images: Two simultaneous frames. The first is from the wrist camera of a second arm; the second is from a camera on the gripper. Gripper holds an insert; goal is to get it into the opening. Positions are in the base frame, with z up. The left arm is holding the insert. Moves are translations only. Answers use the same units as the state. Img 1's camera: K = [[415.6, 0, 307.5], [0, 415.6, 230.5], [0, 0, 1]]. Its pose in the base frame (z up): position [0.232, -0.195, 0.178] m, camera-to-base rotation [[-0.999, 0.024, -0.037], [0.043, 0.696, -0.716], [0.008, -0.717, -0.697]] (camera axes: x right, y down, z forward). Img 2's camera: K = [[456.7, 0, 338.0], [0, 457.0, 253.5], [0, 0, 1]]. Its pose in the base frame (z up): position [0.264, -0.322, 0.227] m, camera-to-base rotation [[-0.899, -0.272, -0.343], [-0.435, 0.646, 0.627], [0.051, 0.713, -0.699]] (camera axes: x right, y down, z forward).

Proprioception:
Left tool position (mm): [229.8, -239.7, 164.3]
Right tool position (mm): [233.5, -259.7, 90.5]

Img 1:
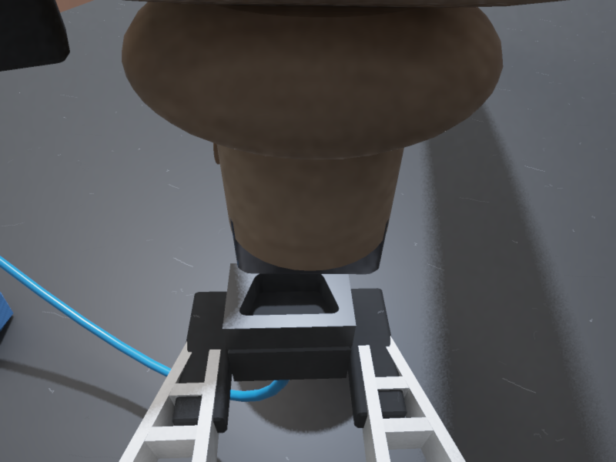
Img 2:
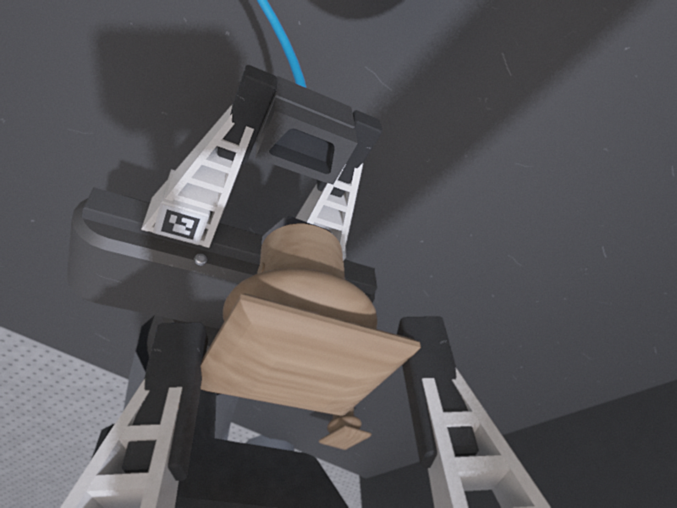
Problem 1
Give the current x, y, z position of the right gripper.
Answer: [233.5, -259.7, 90.5]
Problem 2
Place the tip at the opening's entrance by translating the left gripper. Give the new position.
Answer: [233.2, -250.9, 138.6]
